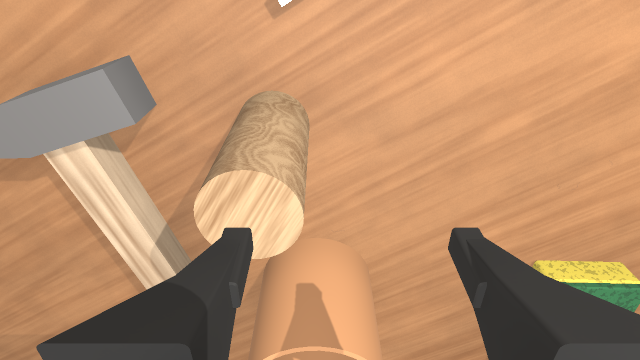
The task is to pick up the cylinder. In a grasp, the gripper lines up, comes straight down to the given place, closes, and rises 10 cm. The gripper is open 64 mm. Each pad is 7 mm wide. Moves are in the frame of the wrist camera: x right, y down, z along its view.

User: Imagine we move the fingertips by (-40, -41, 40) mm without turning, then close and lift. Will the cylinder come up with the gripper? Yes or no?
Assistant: No

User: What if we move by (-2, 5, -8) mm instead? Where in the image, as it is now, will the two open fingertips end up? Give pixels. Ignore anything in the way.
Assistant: (242, 258) and (452, 258)

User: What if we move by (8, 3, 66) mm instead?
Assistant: (292, 223) and (420, 223)

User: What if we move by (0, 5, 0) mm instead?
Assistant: (252, 254) and (449, 254)

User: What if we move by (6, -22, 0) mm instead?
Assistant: (270, 172) and (466, 172)
